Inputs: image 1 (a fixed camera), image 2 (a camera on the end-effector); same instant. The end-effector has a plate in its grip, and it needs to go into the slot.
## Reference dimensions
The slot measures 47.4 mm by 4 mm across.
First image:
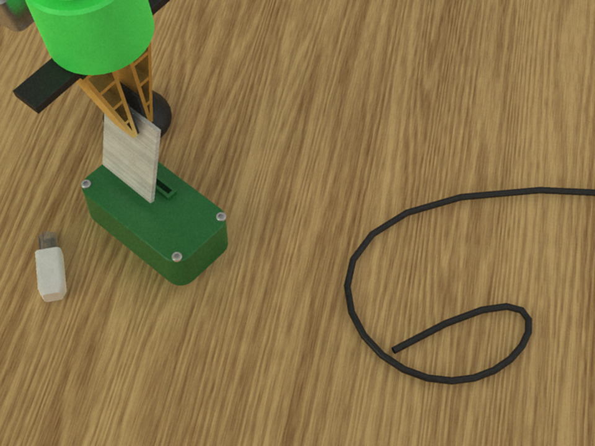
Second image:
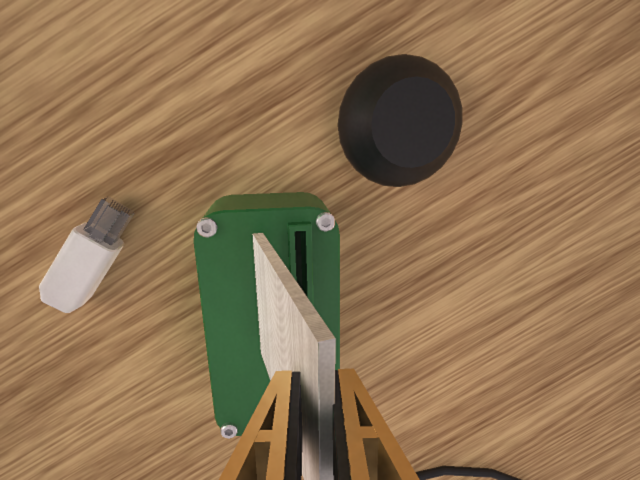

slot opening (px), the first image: (145, 173)
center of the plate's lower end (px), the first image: (128, 182)
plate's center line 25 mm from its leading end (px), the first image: (129, 156)
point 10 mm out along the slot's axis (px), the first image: (143, 164)
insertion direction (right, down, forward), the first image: [-0.01, 0.54, 0.84]
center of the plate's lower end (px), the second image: (261, 295)
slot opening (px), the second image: (302, 292)
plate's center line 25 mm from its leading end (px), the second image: (278, 332)
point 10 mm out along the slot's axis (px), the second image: (304, 305)
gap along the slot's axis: 3 mm
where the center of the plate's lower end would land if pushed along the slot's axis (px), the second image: (261, 292)
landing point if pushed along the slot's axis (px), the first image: (128, 185)
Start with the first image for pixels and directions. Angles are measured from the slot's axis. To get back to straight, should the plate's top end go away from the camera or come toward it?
Toward
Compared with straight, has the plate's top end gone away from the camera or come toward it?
Away
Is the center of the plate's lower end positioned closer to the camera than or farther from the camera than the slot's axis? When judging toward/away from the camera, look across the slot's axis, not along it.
closer
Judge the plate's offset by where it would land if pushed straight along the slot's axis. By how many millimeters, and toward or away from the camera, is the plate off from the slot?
7 mm toward the camera.
